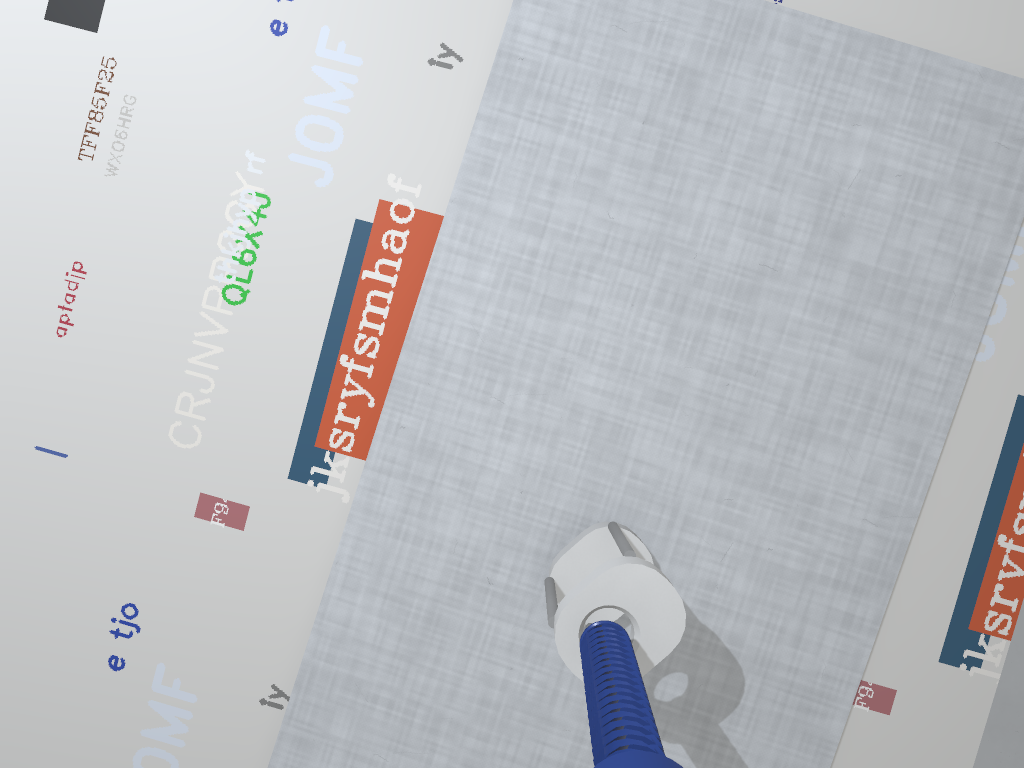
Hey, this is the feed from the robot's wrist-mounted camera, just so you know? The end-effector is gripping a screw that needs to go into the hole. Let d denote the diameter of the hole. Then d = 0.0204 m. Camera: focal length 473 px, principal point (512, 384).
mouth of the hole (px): (609, 635)
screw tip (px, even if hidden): (605, 643)
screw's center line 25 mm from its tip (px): (615, 690)
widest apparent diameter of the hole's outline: 52 px
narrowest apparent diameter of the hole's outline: 51 px
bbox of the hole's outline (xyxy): [583, 610, 635, 661]
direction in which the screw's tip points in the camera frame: [0.07, -0.07, 1.00]
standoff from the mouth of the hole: 6.7 mm
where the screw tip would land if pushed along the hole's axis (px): (602, 634)
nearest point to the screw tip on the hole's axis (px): (612, 645)

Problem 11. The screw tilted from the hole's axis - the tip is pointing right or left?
right

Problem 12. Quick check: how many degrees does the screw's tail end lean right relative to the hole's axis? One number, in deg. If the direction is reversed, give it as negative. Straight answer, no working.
-3

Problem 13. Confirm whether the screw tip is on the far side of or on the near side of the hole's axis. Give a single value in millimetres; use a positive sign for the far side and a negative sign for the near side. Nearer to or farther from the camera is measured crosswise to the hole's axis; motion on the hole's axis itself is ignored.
-1.4

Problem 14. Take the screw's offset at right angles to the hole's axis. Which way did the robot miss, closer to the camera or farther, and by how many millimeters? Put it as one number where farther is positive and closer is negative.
-1.4 mm

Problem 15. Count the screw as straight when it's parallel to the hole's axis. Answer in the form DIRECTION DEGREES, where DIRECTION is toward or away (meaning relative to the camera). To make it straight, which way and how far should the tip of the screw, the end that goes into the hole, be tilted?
away 2

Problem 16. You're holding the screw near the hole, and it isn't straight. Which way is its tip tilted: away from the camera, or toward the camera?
toward
